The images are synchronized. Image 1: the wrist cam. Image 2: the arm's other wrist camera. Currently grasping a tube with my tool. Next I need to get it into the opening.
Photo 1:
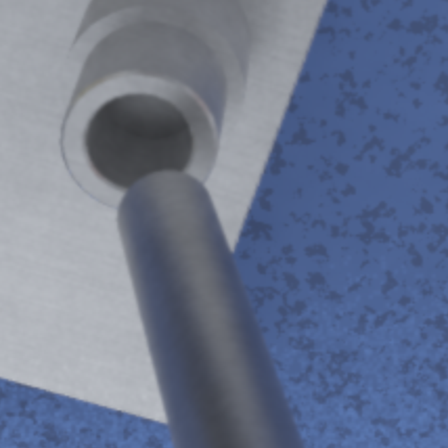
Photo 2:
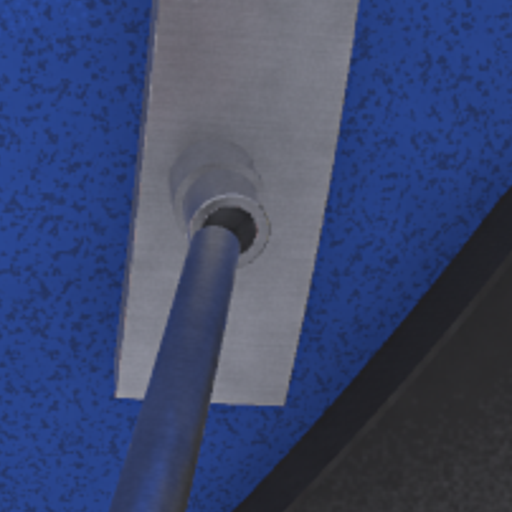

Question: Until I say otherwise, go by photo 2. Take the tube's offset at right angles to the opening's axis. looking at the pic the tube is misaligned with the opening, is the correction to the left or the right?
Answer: to the right
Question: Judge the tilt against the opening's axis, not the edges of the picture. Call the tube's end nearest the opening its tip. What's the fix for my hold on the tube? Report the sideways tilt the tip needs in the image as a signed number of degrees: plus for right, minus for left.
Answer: -14°
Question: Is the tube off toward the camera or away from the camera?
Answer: toward the camera
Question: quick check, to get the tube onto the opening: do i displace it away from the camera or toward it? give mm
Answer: away from the camera, 3 mm
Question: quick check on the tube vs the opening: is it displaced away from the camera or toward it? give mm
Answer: toward the camera, 3 mm
